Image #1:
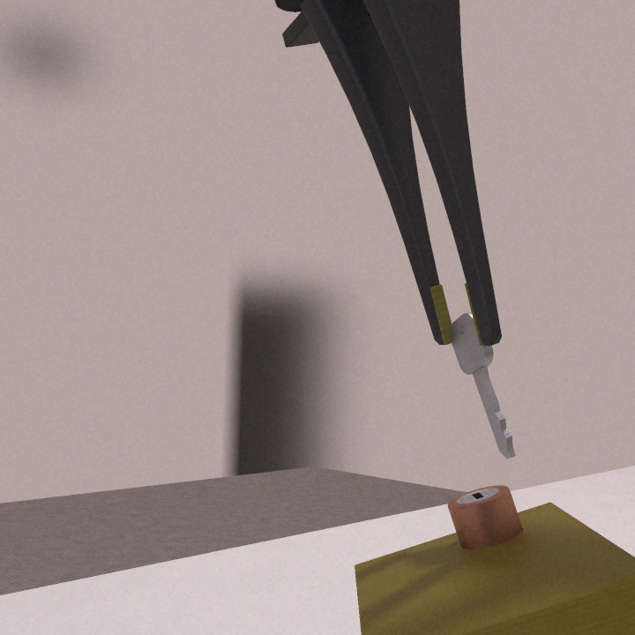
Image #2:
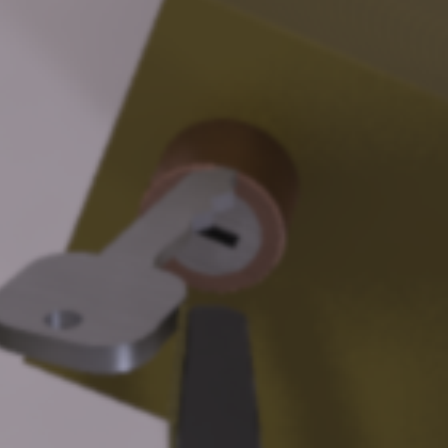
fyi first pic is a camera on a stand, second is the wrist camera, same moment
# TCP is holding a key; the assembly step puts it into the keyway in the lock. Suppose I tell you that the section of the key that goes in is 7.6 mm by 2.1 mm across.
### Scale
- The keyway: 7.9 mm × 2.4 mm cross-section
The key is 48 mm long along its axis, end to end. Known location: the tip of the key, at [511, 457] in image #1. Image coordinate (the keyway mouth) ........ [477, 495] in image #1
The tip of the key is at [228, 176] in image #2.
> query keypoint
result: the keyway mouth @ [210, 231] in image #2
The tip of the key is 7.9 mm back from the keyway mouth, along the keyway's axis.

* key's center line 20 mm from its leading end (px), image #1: [489, 396]
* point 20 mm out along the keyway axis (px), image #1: [457, 434]
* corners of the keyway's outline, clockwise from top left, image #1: [471, 494], [479, 492], [484, 497], [476, 499]
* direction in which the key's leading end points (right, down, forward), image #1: [0.27, 0.92, -0.30]
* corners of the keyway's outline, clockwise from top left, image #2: [185, 212], [241, 235], [234, 249], [179, 226]
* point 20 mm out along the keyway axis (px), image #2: [179, 316]
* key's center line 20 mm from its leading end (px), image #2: [161, 240]
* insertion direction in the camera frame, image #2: [0.15, -0.53, 0.84]
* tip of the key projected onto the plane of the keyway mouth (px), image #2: [240, 146]
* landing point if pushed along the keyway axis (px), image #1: [519, 481]

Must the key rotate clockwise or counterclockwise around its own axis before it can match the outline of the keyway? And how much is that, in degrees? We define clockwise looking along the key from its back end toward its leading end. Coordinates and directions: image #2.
20° clockwise

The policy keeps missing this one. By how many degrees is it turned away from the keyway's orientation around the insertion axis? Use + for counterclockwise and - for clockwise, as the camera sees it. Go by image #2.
20°

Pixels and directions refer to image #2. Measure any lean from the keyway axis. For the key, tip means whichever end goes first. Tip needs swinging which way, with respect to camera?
Toward the camera.

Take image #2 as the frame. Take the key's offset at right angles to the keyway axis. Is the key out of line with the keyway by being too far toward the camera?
Yes

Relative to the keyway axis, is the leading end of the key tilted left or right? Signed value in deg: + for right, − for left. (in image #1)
1

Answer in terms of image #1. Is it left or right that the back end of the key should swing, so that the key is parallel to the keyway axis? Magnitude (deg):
1° right
